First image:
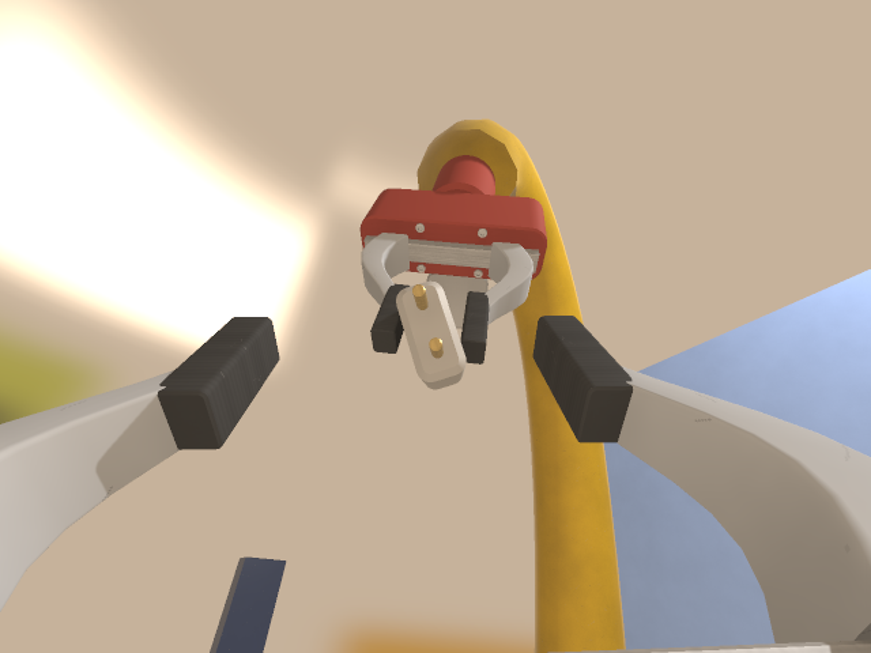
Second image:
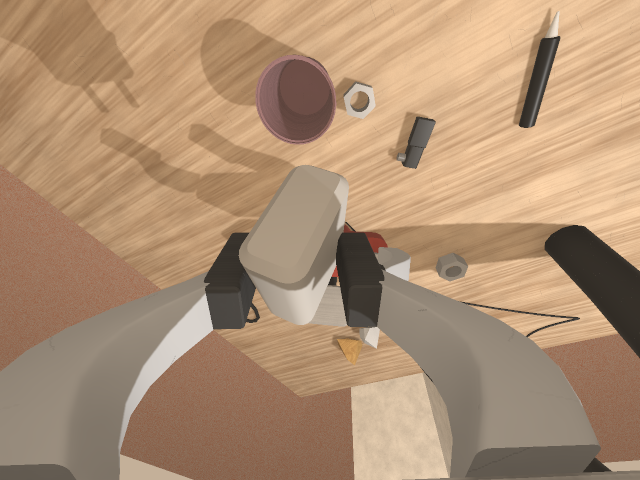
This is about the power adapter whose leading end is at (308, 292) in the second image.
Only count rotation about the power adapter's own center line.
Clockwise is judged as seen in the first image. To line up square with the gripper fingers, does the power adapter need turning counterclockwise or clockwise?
Clockwise
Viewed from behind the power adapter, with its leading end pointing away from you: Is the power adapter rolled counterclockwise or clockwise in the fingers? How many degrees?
Clockwise, 25°
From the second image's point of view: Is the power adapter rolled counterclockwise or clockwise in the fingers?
Clockwise
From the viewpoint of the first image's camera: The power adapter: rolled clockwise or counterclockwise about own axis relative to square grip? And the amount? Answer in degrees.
Counterclockwise, 25°
